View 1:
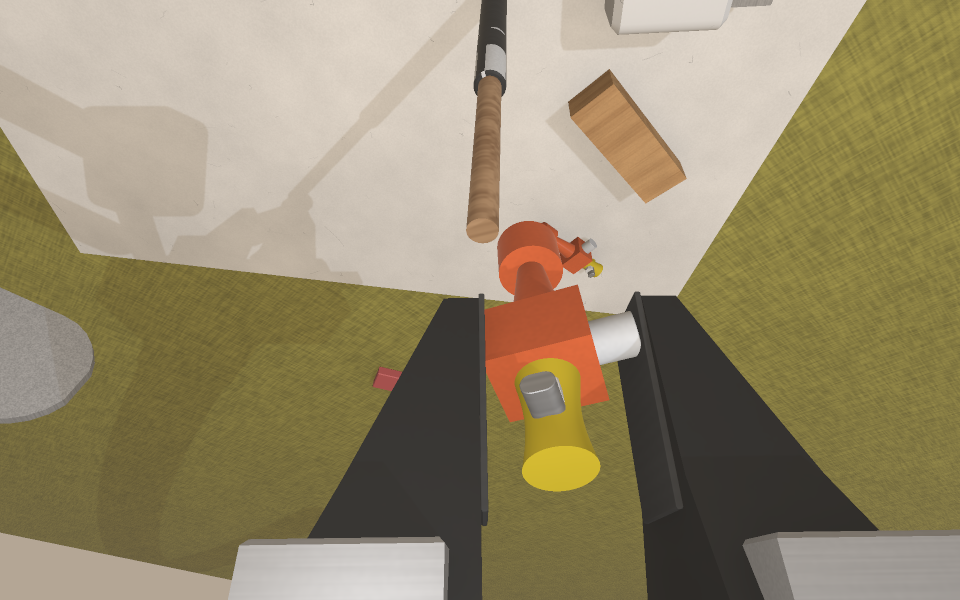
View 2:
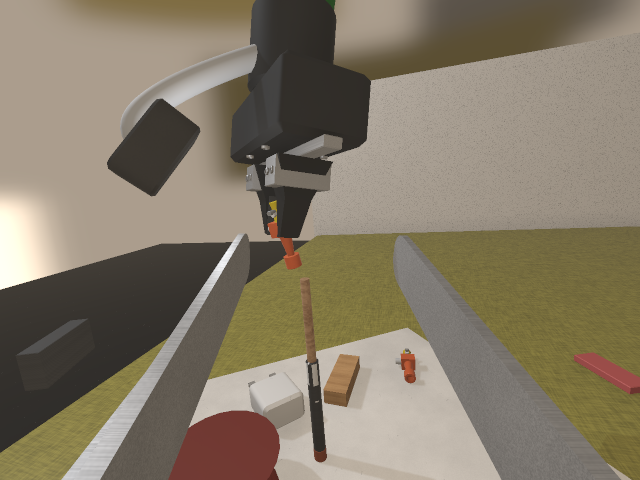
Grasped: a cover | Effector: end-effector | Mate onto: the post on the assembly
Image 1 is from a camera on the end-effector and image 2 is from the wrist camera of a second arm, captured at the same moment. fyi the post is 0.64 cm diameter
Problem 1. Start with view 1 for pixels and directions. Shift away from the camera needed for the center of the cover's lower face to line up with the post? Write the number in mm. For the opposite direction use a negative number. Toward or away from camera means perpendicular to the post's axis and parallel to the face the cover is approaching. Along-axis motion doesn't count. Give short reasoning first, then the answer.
View 1: leading end at (526, 246), post at (482, 231)
View 2: leading end at (294, 266), post at (304, 278)
Let g be the gap along the axis, d the offset away from view 1's camera, and s the offset to the right in view 1
s ≈ 8.4 mm
In view 1 it looks 2.3 mm out along the axis: 0.65 g + 0.75 d - 0.05 s = 2.3
In view 2 it looks 9.0 mm out along the axis: 0.95 g + 0.13 d + 0.28 s = 9.0
Solving: g = 7.4 mm, d = -2.8 mm
Answer: 2.8
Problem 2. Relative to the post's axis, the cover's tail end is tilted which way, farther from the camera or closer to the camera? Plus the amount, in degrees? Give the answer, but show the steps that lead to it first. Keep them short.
Leading end at (526, 246)
30 mm back along its center line: (544, 364)
If it were straight, that would be at (531, 388)
The difference has a component of 21.7 px closer to the camera
At about 3.96 px/mm, that's 21.7 / 3.96 = 5.5 mm
Its tail end leans asin(5.5 / 30) = 11° that way, so its leading end points farther from the camera
Answer: Closer, 11°
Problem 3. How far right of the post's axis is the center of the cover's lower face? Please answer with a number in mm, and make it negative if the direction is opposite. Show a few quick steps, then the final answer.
Leading end at (526, 246), post at (482, 231)
Gap along the axis ≈ 7.3 mm
Pushed straight on, it lands at (525, 220)
Its miss has a component of 43.3 px right
Scale that way ≈ 5.16 px/mm
Offset = 43.3 / 5.16 = 8.4 mm
Answer: 8.4
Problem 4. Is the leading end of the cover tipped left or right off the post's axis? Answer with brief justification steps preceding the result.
Leading end at (526, 246)
30 mm back along its center line: (544, 364)
If it were straight, that would be at (531, 388)
The difference has a component of 10.9 px right
At about 7.21 px/mm, that's 10.9 / 7.21 = 1.5 mm
Its tail end leans asin(1.5 / 30) = 3° that way, so its leading end points left
Answer: Left
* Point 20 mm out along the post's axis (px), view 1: (478, 308)
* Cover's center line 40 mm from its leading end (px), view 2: (277, 210)
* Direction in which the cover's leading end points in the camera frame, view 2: [0.27, 0.94, 0.21]
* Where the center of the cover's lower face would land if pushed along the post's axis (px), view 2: (295, 276)
